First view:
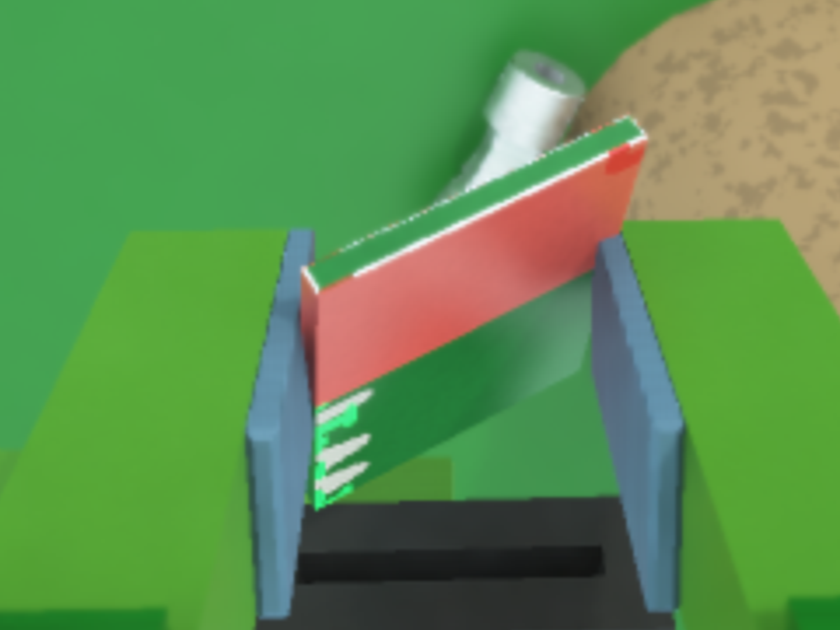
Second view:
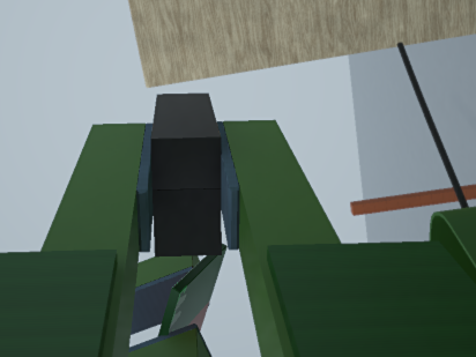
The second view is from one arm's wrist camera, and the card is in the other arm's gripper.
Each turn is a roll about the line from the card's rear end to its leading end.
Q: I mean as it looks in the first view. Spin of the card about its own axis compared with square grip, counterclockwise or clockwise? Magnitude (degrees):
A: 30° counterclockwise

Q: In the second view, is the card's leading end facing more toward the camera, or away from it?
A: Toward
